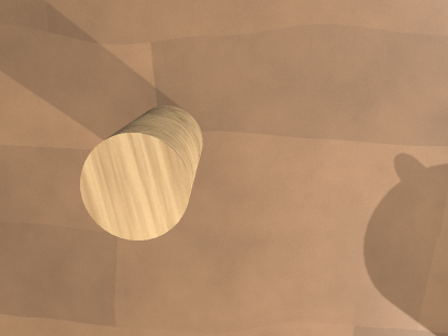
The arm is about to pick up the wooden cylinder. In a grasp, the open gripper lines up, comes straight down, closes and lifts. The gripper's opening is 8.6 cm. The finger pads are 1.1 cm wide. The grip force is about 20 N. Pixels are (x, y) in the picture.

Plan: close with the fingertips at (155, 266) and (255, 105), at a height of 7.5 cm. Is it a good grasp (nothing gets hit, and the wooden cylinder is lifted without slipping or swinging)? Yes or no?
No
